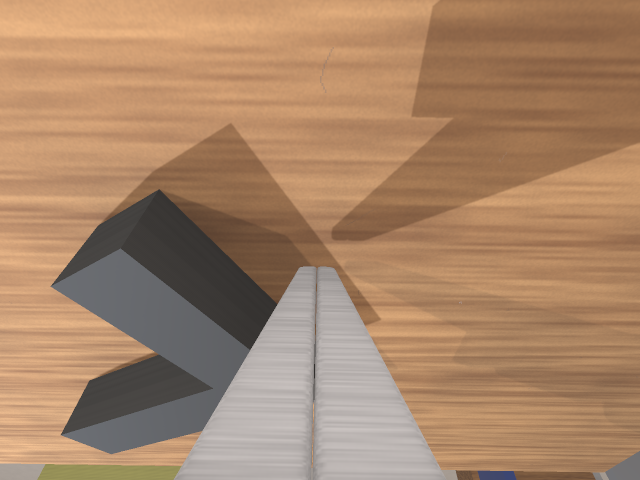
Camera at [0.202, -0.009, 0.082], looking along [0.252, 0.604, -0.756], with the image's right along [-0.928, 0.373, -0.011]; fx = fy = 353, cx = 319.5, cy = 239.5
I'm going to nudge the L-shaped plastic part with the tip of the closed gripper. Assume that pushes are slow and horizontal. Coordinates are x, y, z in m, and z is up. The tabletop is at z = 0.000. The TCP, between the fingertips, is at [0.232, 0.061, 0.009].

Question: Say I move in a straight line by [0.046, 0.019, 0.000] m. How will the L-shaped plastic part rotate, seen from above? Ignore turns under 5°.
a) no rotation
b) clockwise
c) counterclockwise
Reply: a

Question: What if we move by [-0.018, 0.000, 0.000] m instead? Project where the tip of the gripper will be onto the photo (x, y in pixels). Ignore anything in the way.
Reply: [373, 256]

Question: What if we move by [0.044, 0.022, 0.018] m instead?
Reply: [218, 389]

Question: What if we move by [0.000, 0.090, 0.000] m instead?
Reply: [392, 401]
